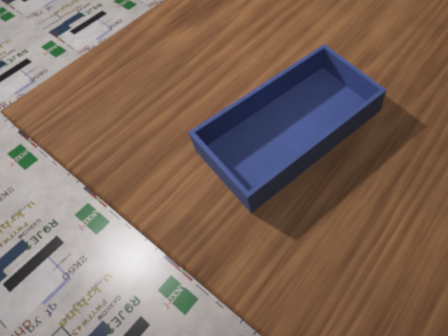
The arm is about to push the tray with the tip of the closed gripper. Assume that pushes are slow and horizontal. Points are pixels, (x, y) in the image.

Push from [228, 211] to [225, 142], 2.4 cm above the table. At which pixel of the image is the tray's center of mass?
[291, 123]

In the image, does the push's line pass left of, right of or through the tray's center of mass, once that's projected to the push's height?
Left of it

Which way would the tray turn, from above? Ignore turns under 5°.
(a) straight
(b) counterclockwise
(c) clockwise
c
